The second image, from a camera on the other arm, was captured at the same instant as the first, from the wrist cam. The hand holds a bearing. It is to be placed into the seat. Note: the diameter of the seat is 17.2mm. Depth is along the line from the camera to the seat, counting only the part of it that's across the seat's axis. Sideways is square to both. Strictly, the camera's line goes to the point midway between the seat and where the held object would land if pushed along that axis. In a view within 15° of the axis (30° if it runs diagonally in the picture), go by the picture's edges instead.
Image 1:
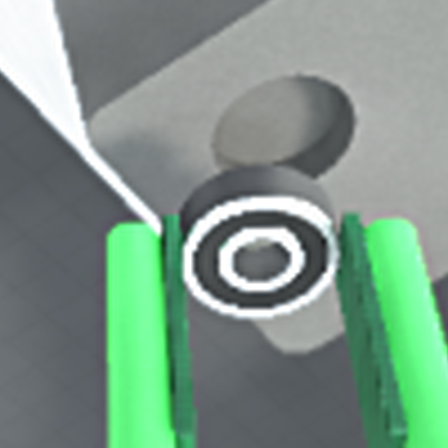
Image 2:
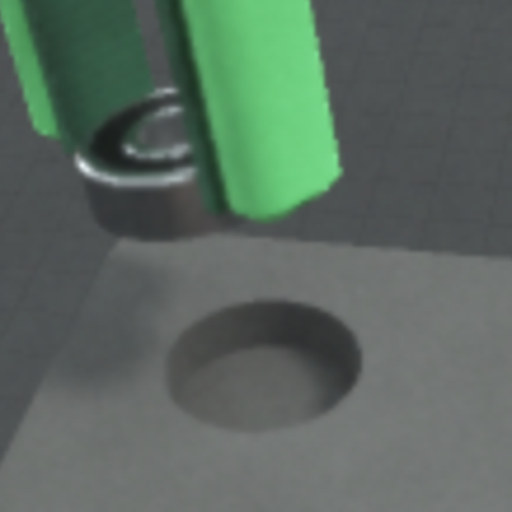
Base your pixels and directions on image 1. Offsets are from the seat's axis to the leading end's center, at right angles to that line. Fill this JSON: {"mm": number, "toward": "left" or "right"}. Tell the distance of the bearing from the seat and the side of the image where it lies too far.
{"mm": 6.6, "toward": "left"}
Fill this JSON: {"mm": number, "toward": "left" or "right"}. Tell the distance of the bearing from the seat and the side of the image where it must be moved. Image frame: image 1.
{"mm": 6.6, "toward": "right"}
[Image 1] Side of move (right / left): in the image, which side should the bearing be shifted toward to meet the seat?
Right
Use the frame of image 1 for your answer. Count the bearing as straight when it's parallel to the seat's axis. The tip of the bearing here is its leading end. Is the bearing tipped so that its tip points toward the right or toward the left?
Its tip points toward the right.
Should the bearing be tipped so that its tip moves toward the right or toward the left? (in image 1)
Its tip should move toward the left.
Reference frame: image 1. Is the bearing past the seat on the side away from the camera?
No
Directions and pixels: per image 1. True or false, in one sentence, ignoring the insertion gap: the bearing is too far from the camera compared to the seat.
False, it is not too far from the camera.
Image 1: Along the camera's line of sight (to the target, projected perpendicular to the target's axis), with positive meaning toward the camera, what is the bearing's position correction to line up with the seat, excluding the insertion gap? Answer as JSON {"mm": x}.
{"mm": -2.9}
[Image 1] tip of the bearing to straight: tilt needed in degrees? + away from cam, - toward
-4°
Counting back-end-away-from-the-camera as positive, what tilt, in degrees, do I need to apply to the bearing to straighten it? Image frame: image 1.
4 degrees
